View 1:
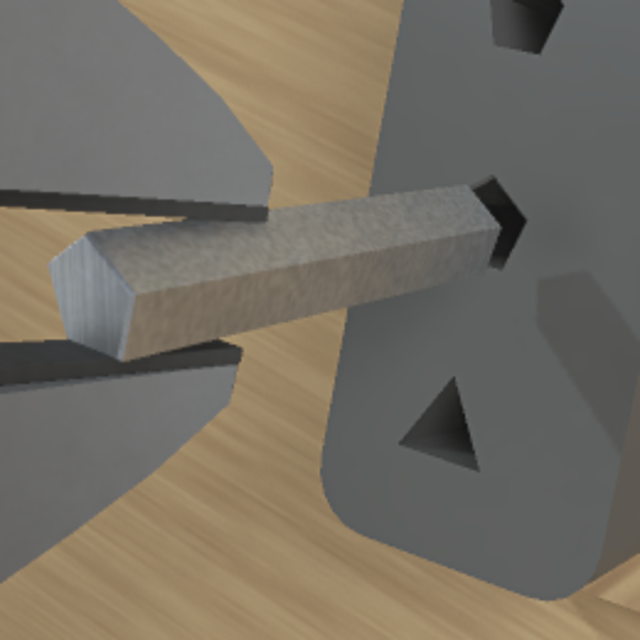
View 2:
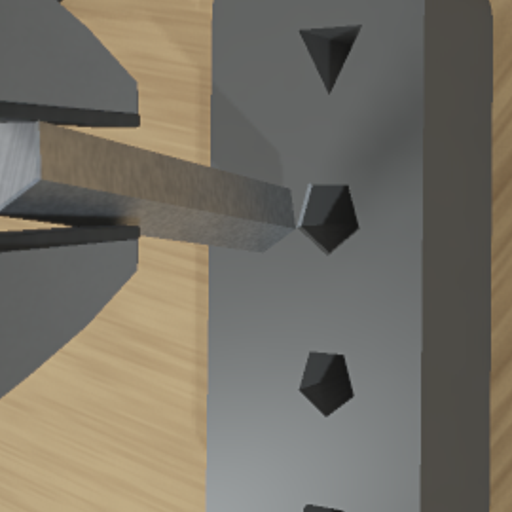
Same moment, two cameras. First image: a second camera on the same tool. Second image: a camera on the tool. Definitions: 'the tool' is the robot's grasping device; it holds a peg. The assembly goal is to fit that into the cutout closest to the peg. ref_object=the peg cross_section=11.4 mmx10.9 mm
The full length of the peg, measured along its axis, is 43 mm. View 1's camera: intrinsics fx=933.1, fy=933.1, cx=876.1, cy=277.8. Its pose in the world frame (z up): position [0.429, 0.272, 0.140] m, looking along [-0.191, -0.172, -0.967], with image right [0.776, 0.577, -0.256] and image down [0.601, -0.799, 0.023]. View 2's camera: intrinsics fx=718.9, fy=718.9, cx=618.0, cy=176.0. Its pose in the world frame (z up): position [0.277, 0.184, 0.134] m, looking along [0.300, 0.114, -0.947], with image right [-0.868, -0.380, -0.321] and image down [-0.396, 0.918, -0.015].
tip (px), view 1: [466, 230]
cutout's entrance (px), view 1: [483, 225]
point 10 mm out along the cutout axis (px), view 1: [431, 223]
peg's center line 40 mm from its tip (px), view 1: [121, 293]
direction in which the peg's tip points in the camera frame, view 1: [0.36, -0.18, 0.91]
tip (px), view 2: [269, 217]
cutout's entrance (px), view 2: [328, 215]
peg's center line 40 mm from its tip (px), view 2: [26, 166]
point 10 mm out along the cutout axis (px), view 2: [285, 217]
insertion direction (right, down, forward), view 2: [0.32, 0.01, 0.95]
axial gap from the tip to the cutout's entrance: 9 mm
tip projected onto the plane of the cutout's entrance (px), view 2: [307, 215]
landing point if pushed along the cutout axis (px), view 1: [510, 232]
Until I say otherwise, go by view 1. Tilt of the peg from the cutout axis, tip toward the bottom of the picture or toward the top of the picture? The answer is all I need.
up
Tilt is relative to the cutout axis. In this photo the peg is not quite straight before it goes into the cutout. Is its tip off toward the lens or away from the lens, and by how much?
Toward the lens, 6°
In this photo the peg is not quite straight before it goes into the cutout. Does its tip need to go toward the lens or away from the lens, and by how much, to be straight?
Away from the lens, 6°
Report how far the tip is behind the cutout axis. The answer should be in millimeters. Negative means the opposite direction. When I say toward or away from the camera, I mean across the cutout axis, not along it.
-4
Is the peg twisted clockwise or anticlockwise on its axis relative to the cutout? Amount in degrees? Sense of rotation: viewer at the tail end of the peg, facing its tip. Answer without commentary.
0°
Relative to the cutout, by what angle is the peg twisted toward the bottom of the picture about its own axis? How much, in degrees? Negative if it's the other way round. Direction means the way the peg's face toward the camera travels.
0
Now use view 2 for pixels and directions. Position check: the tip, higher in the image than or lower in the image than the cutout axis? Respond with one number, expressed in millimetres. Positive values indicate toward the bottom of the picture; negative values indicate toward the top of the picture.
0
